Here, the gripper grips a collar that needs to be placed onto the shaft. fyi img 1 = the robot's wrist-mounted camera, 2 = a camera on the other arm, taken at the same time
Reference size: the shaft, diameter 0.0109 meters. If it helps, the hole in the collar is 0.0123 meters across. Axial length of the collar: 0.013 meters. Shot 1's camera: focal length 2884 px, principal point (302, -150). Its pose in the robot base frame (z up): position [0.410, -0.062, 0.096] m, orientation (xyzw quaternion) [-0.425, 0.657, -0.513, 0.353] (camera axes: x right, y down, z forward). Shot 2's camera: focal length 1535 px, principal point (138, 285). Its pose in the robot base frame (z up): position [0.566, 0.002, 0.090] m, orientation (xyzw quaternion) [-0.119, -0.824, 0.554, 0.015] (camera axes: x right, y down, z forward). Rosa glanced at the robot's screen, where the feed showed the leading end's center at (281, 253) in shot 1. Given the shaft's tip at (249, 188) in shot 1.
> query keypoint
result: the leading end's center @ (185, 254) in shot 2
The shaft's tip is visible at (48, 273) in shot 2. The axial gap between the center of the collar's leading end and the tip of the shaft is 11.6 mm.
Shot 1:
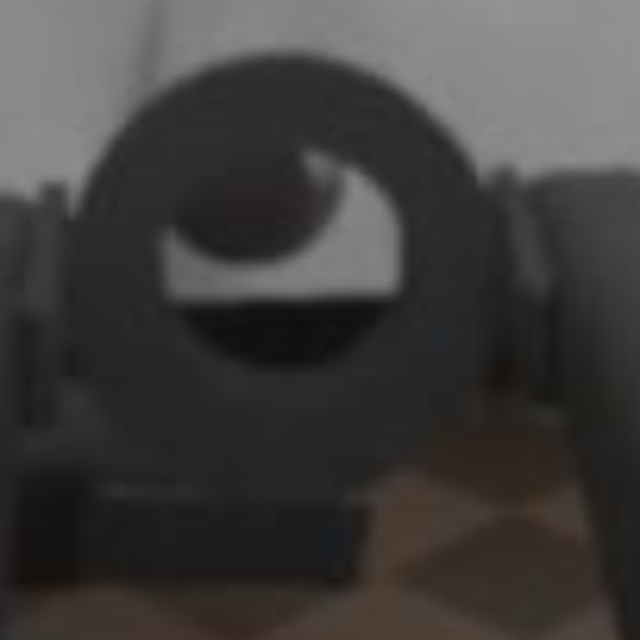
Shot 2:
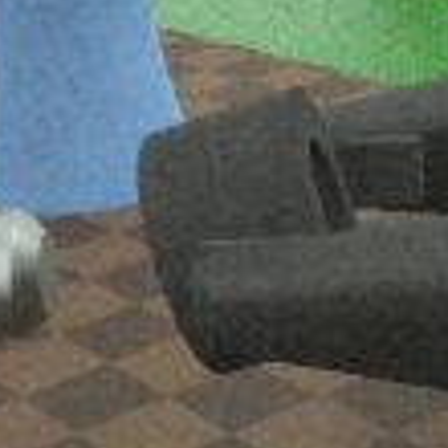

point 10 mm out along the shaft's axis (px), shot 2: (164, 268)

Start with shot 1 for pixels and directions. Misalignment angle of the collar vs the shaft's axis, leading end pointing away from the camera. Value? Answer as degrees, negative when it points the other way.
15
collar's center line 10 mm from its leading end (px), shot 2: (297, 220)

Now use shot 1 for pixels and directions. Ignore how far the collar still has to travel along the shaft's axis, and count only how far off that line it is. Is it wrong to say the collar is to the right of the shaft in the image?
No

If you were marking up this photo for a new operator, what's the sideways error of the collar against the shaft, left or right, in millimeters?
Right, 1.5 mm
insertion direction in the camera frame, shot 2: [-0.98, 0.04, 0.18]
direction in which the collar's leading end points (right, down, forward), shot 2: [-0.92, 0.28, 0.28]
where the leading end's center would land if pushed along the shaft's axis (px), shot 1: (275, 178)
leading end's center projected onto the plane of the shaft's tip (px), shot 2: (51, 260)
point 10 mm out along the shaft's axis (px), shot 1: (253, 252)
